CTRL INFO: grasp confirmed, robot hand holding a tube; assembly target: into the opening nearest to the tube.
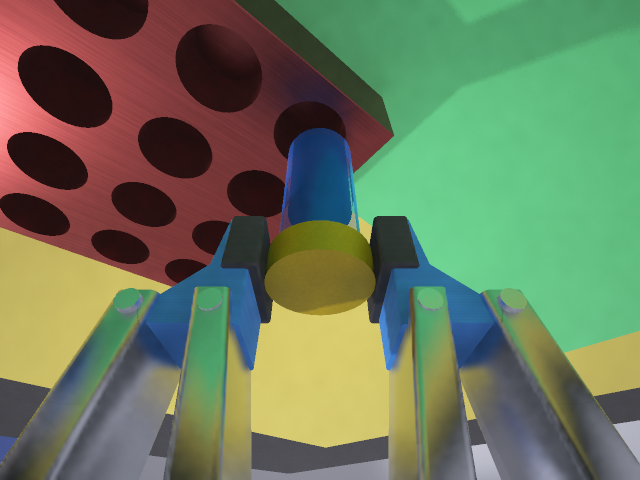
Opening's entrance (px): (309, 136)
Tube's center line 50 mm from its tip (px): (319, 267)
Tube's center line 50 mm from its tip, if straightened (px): (323, 271)
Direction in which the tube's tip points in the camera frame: [0.00, -0.72, 0.69]

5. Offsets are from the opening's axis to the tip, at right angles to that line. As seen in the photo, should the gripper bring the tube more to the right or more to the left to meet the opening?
It should bring it more to the left.

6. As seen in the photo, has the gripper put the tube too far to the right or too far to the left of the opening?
It has put it too far to the right.
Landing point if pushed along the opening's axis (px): (319, 150)
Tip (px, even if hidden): (319, 155)

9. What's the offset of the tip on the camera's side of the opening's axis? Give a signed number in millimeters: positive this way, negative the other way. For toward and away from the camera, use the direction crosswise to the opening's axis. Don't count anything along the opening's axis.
-5.5

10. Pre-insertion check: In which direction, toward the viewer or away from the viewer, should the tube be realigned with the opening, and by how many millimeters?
Toward the viewer, 5.5 mm

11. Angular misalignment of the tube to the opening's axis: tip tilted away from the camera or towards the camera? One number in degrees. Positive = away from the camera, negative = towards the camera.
+1.7
